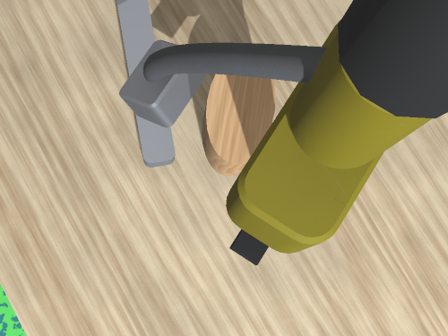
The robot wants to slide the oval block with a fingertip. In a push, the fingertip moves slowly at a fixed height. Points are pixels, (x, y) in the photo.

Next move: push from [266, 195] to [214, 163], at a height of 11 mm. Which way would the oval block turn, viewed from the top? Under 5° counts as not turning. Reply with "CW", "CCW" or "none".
CW

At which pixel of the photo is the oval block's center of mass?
[237, 114]

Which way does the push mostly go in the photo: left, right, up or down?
left
